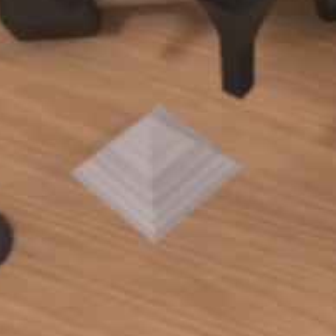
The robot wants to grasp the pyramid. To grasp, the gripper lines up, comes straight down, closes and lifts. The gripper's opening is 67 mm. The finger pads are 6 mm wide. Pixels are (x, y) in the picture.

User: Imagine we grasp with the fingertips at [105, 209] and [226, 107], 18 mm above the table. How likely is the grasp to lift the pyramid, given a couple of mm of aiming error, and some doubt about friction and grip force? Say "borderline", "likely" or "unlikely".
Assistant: borderline
